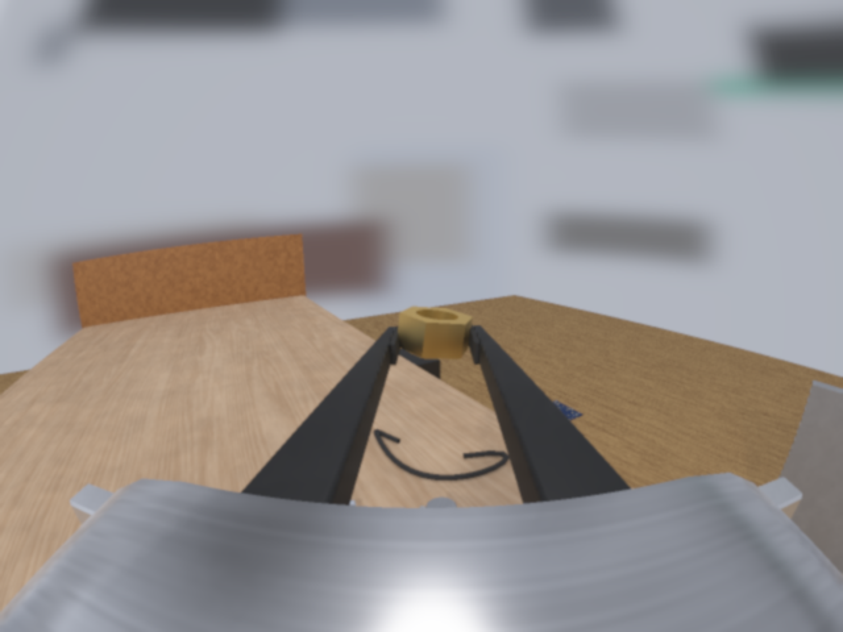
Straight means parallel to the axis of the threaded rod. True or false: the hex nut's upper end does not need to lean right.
true

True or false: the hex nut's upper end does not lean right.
false

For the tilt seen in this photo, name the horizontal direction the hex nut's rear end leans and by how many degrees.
Right, 8°

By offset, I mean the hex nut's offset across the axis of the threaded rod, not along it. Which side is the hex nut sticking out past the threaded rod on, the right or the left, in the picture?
left

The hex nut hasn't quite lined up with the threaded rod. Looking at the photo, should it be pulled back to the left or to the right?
It should be pulled back to the right.
